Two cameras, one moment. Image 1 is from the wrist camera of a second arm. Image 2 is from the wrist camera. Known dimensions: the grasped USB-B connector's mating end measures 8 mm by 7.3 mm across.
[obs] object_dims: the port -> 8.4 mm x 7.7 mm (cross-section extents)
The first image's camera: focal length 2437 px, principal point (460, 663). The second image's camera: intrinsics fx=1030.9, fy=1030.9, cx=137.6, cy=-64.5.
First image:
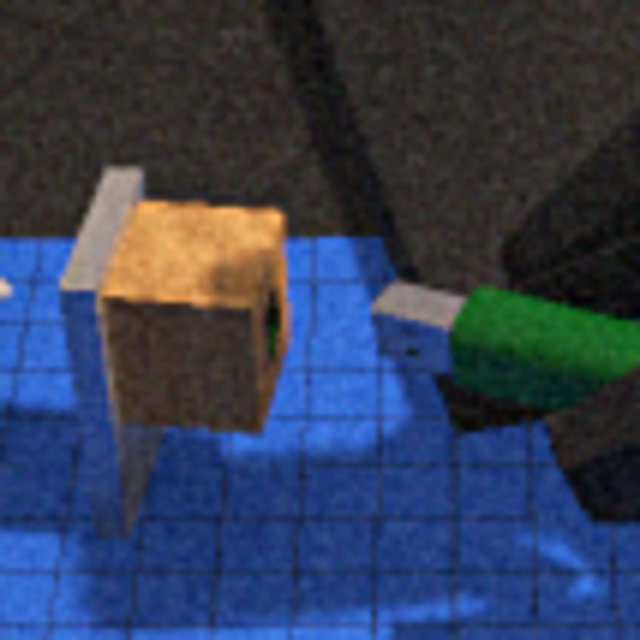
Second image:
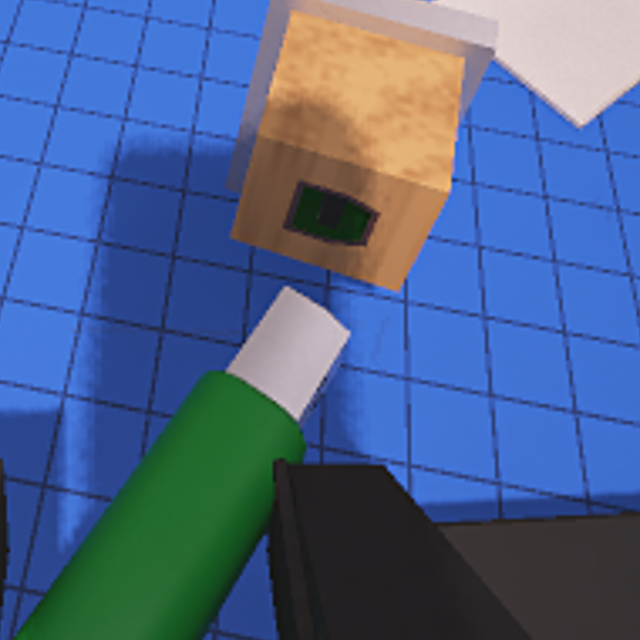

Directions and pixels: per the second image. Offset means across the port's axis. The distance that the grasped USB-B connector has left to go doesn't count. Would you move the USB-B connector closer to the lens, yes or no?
No
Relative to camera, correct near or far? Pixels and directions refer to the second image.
Far
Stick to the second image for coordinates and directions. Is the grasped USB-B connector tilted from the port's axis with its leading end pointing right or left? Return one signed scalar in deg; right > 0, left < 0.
+18.1
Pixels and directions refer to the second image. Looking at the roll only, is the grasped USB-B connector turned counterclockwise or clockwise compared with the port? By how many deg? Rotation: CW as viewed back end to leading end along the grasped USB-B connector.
Counterclockwise, 3.8°
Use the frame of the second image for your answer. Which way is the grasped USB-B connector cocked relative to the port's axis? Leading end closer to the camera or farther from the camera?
Farther
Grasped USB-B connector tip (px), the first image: (385, 314)
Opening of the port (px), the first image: (272, 324)
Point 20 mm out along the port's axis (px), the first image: (424, 337)
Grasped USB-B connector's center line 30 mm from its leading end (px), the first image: (598, 368)
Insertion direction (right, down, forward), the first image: [-0.99, -0.10, 0.09]
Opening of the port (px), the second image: (331, 217)
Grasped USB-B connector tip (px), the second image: (313, 326)
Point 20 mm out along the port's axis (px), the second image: (296, 388)
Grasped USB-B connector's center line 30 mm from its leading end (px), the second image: (136, 599)
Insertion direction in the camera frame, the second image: [0.30, -0.64, 0.71]
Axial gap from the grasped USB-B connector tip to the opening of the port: 14.9 mm
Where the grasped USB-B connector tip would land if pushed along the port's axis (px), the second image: (338, 202)
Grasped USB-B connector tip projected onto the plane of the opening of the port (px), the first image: (271, 305)
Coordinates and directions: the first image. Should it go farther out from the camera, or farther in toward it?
Farther out from the camera, 1.9 mm.
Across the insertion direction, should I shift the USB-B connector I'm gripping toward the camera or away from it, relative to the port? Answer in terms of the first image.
I should shift it away from the camera.
